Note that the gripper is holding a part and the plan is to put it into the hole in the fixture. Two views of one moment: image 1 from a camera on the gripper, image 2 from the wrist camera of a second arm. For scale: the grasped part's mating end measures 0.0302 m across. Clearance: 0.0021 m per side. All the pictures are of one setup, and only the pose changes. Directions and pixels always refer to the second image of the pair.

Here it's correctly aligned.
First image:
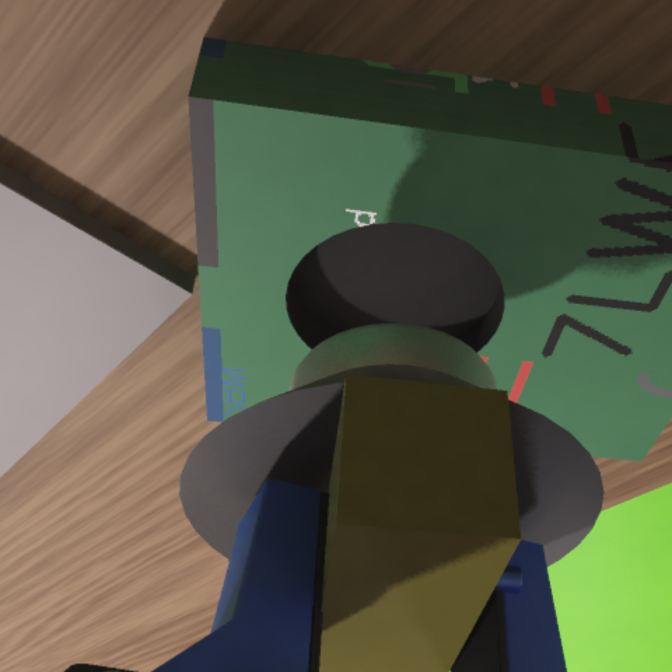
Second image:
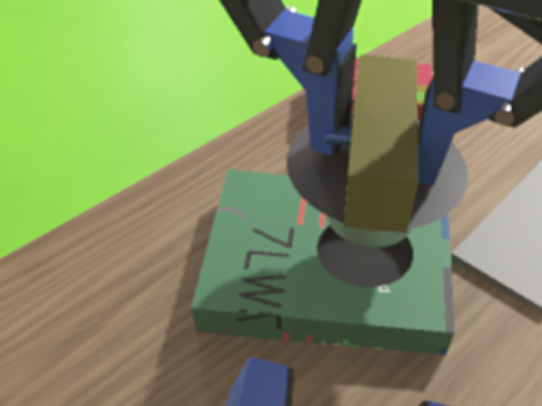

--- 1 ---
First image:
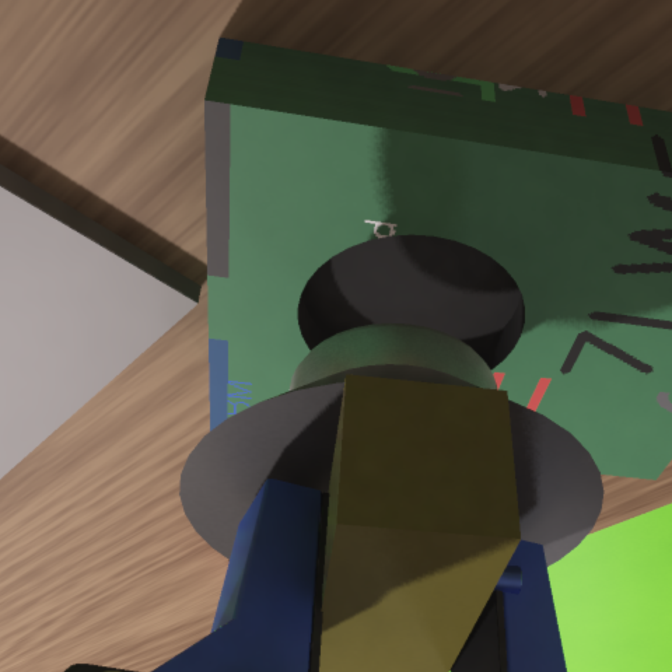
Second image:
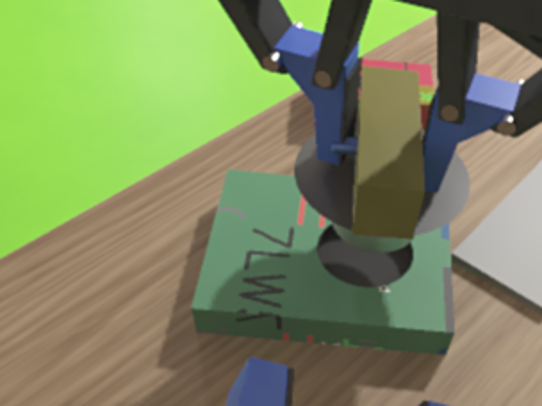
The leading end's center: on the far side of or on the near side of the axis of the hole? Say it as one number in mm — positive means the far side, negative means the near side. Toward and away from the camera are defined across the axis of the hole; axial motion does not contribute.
+3
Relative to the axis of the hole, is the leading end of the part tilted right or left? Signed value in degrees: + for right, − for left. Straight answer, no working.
0
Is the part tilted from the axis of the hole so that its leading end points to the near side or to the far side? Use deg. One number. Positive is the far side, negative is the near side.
0
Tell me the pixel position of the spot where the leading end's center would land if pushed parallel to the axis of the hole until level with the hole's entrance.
(371, 244)

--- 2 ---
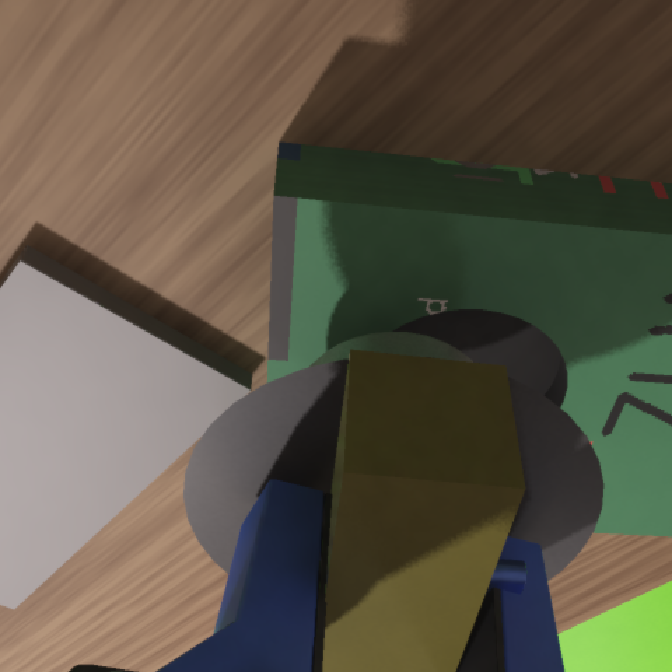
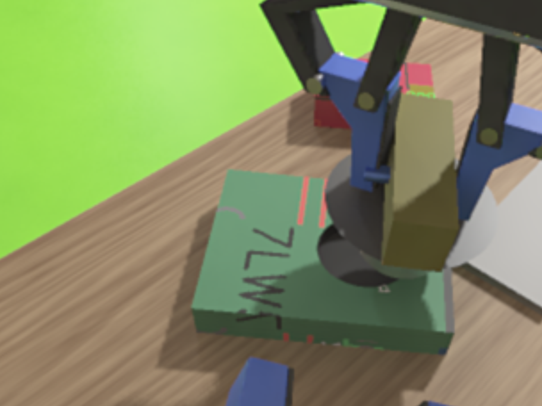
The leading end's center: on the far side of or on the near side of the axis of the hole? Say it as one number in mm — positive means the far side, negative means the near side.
-2
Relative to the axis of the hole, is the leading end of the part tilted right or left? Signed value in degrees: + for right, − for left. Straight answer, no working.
-2
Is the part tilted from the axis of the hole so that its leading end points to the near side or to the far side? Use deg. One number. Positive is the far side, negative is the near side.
+1
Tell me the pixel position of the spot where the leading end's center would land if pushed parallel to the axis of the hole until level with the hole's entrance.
(397, 258)

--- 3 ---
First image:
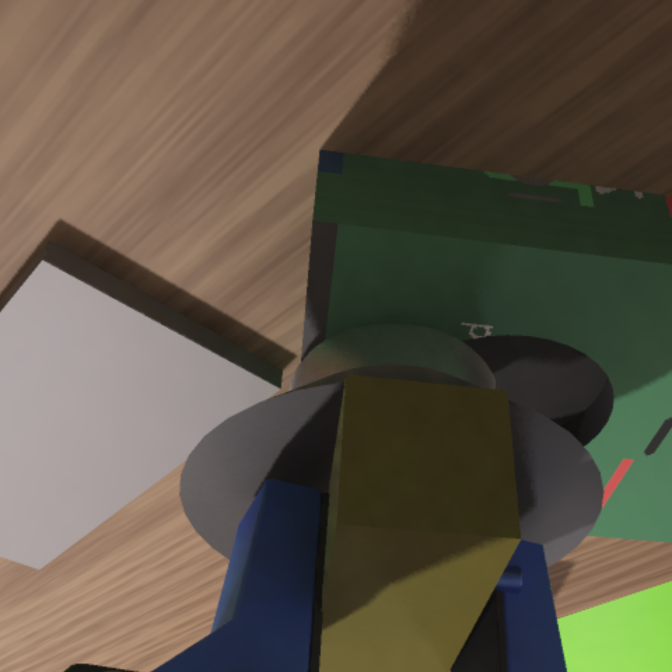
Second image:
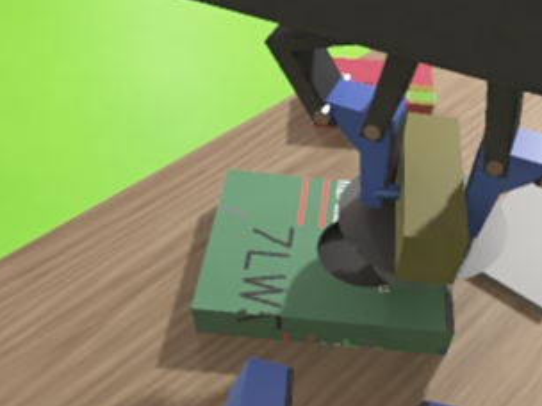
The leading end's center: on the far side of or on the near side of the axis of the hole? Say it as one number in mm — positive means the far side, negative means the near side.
-1
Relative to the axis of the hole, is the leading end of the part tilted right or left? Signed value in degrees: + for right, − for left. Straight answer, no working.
0
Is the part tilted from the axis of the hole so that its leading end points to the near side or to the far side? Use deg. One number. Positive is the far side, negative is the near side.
0
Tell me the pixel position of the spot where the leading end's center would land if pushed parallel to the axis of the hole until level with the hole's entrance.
(412, 260)

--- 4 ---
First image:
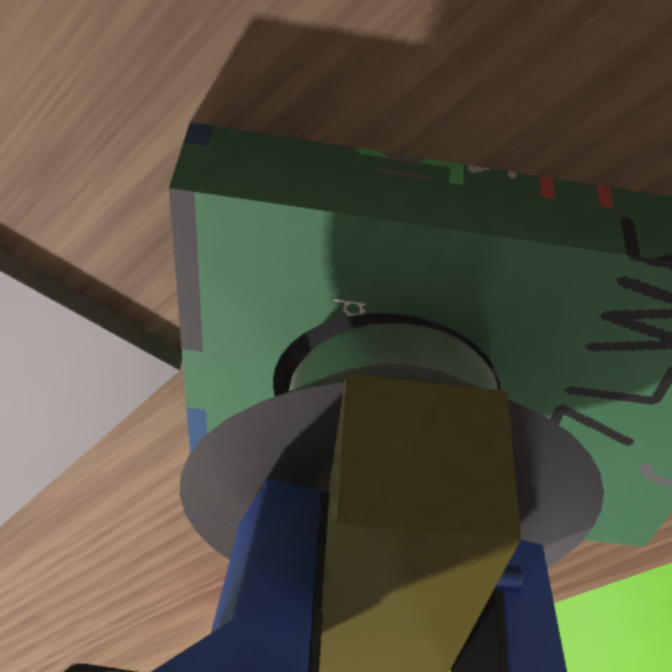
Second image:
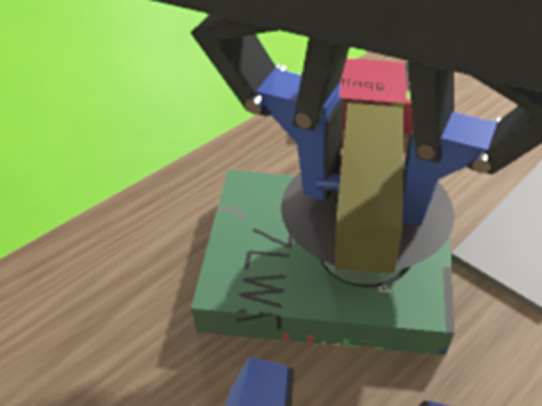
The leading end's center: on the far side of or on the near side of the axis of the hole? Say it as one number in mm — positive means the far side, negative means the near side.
-4
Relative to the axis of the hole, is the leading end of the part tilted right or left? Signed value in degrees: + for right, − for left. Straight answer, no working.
+2
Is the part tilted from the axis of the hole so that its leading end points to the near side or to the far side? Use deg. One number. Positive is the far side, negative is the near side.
-1
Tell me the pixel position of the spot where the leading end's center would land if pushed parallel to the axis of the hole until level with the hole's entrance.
(363, 257)

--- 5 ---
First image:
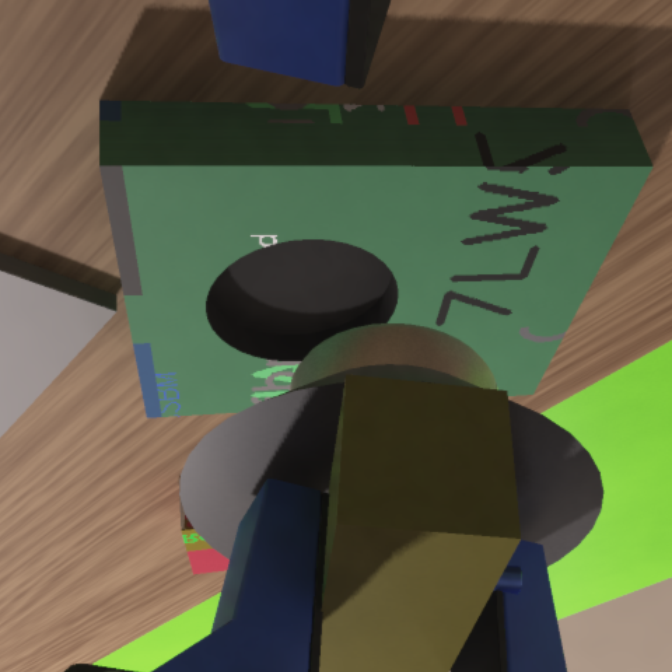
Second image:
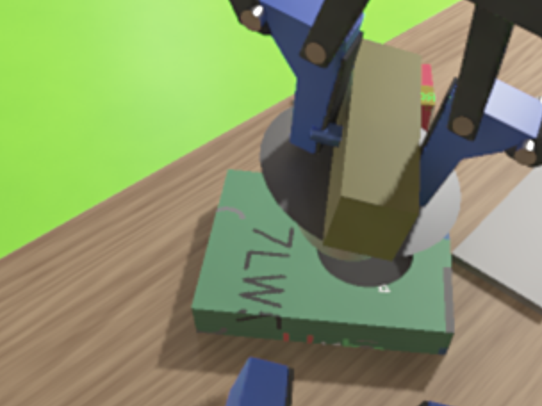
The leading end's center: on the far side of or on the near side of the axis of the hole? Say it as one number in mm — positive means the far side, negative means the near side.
-19
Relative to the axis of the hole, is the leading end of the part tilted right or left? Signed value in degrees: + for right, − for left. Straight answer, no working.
-11
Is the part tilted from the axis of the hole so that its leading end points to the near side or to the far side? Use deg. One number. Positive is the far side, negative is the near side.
+5
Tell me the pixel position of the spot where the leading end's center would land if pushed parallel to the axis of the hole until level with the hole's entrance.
(337, 287)
